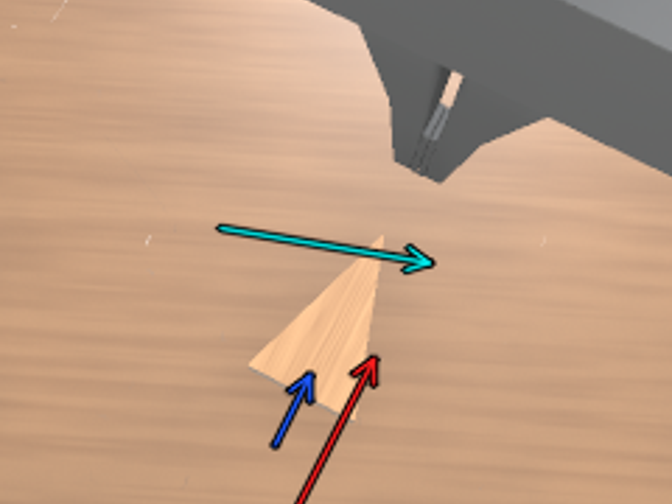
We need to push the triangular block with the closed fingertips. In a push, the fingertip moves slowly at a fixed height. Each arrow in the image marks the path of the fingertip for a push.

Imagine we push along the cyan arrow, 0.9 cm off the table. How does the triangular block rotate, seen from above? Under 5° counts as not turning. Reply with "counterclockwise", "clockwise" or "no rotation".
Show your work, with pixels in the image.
The push goes from [220, 228] to [429, 262].
In the image, it goes mostly right.
The center of mass is at [328, 341].
The push's line passes above the center of mass.
Pushing right, above the center of mass, turns it clockwise.
Answer: clockwise
